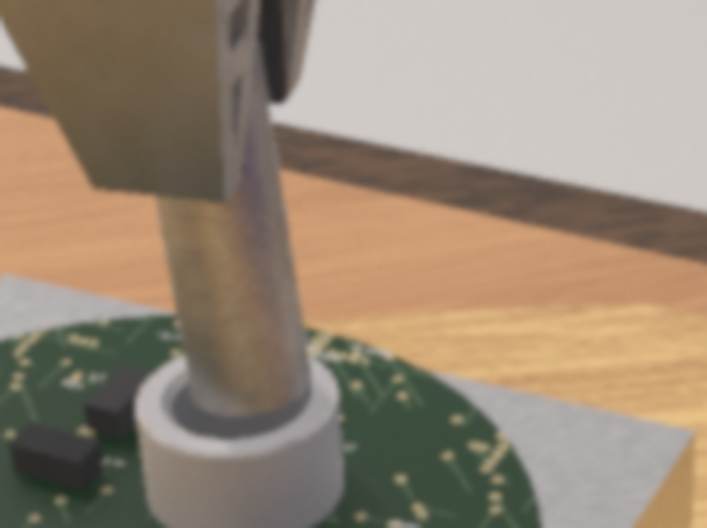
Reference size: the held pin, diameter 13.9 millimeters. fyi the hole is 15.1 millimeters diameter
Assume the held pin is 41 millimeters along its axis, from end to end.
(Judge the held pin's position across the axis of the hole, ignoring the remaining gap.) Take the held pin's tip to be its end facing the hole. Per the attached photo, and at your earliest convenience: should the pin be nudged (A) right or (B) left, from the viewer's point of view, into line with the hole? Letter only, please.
B
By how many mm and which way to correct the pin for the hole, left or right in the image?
2 mm left
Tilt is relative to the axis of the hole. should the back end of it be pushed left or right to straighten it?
right
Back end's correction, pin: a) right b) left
a
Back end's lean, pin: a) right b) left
b
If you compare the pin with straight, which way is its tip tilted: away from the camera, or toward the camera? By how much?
Toward the camera, 6 degrees
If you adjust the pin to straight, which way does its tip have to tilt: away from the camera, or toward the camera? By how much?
Away from the camera, 6 degrees
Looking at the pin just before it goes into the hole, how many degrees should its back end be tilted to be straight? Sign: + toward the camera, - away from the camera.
+6°
